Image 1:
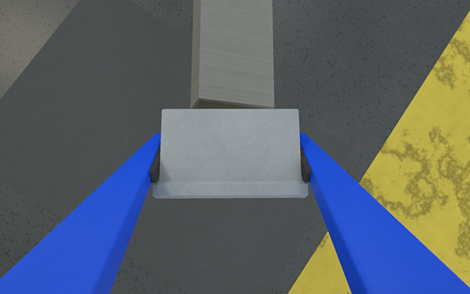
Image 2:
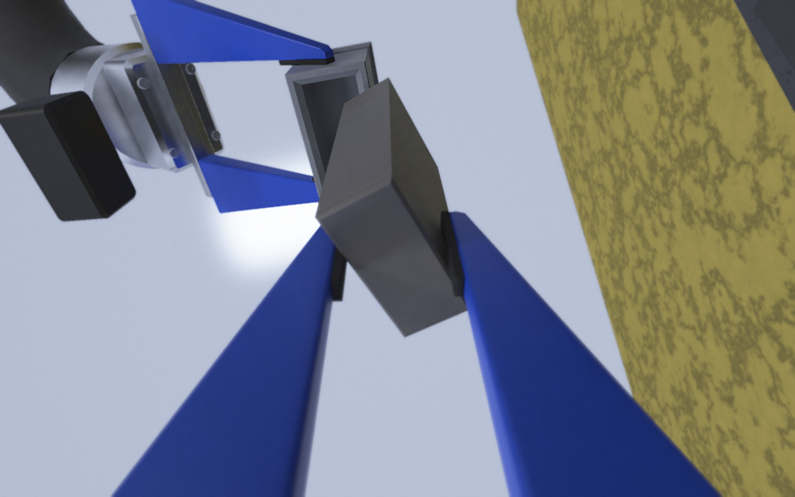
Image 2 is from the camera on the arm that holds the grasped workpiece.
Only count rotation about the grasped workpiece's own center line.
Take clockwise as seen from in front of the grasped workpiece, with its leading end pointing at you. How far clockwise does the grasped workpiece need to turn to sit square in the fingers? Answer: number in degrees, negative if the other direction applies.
-27

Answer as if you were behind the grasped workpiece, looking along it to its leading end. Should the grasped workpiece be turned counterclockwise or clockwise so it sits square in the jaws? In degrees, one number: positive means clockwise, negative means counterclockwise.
+27

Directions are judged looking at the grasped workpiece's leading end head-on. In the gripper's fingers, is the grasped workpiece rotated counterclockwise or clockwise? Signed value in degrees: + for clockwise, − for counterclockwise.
+27
